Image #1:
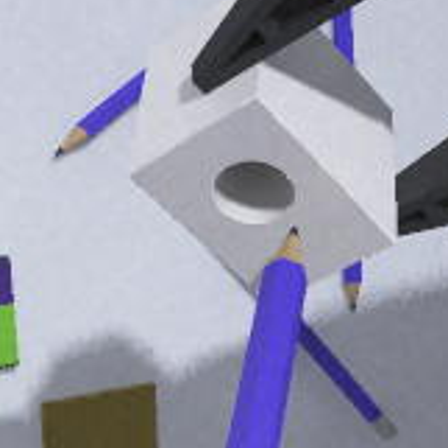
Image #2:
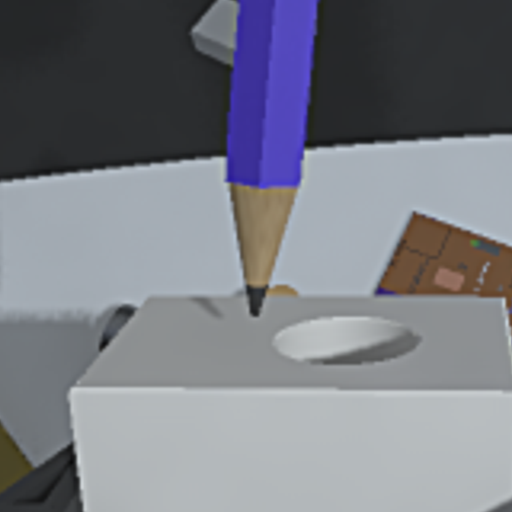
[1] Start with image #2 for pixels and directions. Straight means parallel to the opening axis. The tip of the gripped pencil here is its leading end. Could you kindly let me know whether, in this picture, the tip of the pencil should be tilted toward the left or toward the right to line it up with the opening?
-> The tip should be tilted toward the right.

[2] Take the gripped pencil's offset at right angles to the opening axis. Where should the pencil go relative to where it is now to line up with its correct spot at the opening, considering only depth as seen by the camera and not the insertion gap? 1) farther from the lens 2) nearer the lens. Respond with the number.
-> 1

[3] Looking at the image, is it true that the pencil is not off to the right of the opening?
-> Yes

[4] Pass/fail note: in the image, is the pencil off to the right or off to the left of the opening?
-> Off to the left
